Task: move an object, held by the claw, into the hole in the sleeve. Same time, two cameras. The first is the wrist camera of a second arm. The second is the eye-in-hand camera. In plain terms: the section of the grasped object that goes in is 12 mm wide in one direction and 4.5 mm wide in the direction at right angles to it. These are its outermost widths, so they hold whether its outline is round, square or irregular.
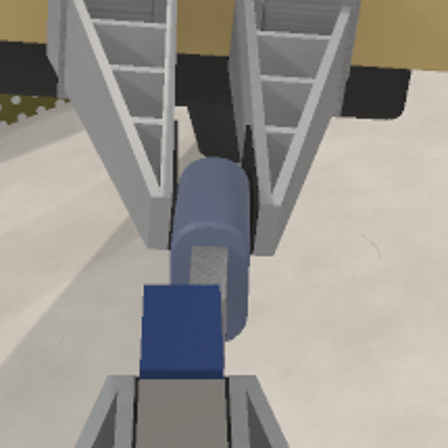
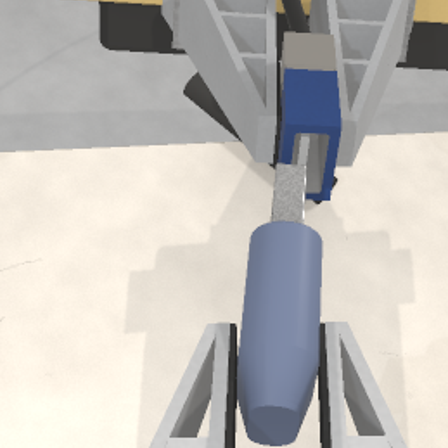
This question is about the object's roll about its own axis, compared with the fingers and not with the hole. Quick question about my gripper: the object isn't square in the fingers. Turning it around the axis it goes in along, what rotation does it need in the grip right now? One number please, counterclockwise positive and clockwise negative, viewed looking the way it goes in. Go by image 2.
4°
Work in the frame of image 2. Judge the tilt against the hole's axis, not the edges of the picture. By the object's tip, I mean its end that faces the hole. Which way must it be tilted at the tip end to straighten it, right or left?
left
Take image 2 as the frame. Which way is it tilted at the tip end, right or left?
right
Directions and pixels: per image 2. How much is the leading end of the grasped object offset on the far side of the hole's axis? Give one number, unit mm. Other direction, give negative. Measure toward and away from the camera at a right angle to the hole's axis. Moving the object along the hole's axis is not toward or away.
2.5
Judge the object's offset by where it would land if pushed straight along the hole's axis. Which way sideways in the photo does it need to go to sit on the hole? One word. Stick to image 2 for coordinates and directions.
right
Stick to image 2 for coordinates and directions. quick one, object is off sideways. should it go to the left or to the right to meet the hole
to the right
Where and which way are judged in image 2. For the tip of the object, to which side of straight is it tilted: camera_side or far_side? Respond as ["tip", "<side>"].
["tip", "camera_side"]
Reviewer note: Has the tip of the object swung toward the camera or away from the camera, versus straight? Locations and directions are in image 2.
The tip has swung 6° toward the camera.
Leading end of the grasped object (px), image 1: [205, 344]
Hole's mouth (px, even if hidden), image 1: [181, 340]
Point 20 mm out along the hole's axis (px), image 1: [181, 233]
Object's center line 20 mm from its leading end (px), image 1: [211, 252]
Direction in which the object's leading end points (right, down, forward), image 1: [-0.06, 0.33, -0.94]
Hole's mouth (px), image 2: [308, 163]
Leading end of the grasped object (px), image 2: [288, 188]
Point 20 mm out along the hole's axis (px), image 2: [312, 269]
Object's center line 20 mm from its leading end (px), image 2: [280, 307]
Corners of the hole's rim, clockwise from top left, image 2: [295, 132], [329, 134], [320, 193], [288, 191]
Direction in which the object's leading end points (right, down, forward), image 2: [0.05, -0.68, 0.73]
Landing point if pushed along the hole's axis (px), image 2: [288, 176]
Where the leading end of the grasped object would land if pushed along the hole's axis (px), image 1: [206, 359]
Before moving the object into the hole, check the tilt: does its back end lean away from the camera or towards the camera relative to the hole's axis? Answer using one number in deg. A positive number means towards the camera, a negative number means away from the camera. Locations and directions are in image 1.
-6
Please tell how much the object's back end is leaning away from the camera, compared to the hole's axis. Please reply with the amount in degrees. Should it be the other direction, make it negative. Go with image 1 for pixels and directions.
6
